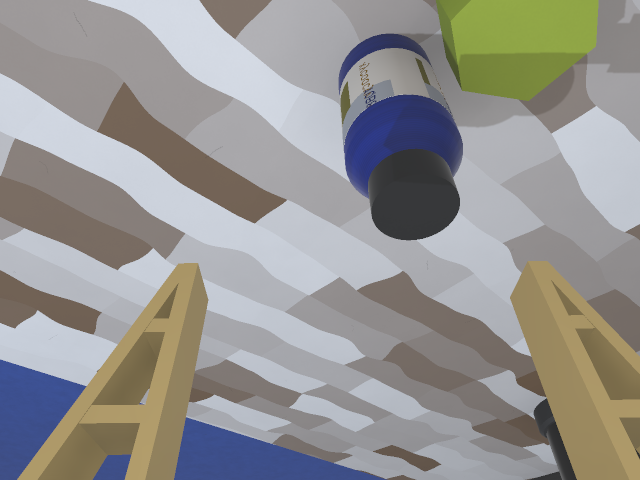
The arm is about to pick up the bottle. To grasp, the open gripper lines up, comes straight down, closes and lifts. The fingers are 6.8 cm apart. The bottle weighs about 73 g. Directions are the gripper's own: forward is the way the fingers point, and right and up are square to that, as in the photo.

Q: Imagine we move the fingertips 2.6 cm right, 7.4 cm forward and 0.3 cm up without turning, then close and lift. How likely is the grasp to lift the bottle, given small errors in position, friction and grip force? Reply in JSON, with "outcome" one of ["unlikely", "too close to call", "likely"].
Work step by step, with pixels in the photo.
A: Open fingertips: (319, 100) and (527, 99)
Their height above the table: 6.0 cm
Way in: clear.
The fingers overlap it by 0.8 cm from their tips.
They meet a corner or a slope.
That's too steep for friction to hold.
Answer: {"outcome": "unlikely"}
